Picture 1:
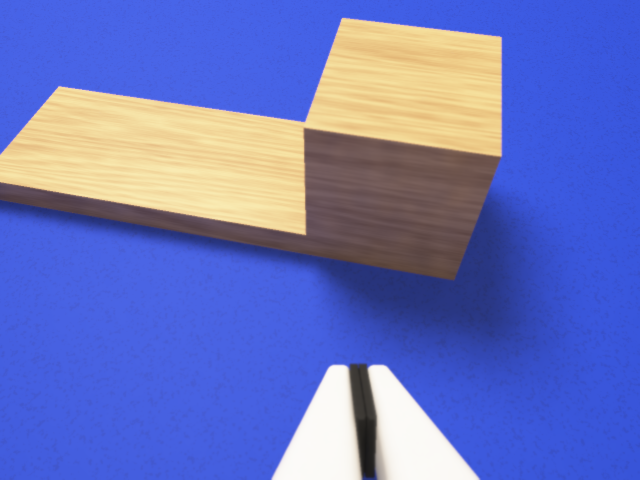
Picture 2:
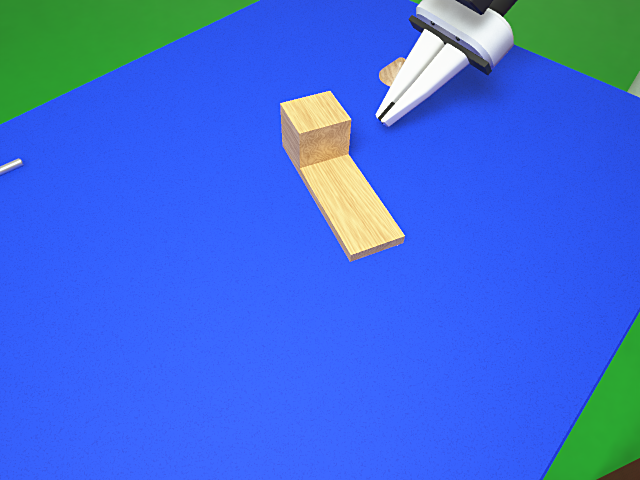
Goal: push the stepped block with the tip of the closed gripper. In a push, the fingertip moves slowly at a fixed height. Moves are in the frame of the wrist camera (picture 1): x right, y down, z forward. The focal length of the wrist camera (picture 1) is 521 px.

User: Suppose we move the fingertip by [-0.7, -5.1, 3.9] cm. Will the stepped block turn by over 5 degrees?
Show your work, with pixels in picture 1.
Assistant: The push goes from [357, 389] to [327, 192].
In picture 1, it goes mostly up.
The center of mass is at [320, 154]. Projected to the push's height, it's at [320, 159].
The push's line passes through the center of mass.
Pushing up, through the center of mass, slides it with almost no turn.
Answer: No

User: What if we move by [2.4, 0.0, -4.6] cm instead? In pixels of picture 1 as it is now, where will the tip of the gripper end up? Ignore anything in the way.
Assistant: [539, 476]

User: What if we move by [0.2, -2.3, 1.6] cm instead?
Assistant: [360, 287]
